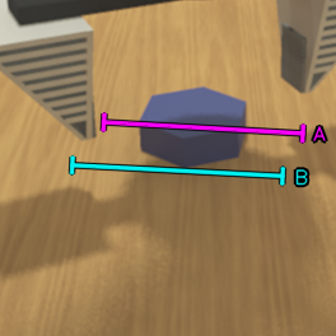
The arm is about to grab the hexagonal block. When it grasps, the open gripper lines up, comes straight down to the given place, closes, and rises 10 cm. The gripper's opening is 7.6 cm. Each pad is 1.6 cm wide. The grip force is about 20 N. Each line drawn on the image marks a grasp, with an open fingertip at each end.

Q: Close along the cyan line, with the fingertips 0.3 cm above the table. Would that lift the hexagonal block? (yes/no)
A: no
